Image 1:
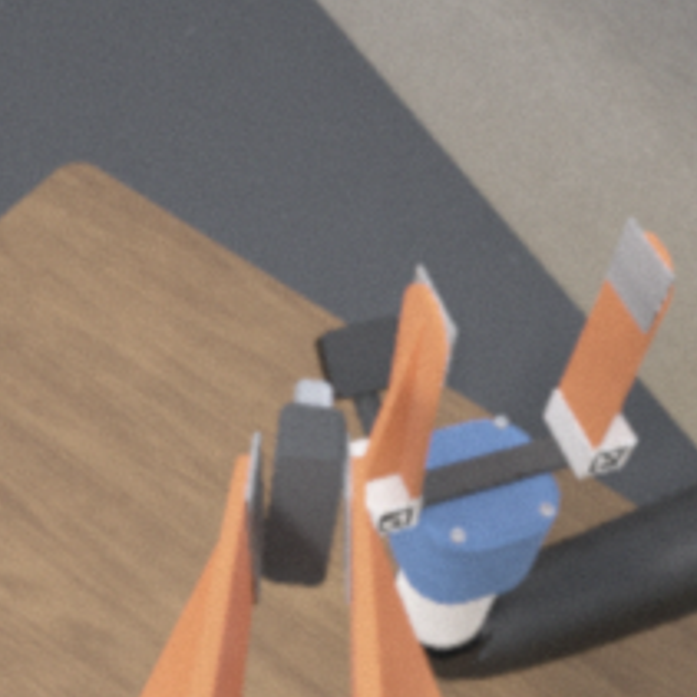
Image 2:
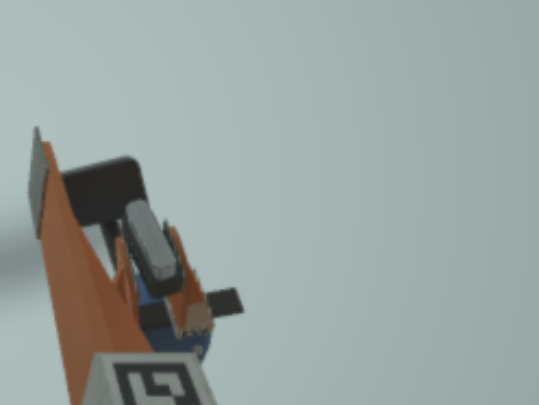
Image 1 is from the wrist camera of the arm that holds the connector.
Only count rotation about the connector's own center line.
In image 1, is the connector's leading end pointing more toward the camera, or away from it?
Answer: Away
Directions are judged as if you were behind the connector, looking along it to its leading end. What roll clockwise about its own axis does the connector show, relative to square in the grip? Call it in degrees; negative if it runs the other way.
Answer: 8
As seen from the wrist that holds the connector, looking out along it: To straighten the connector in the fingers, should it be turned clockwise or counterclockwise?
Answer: Counterclockwise
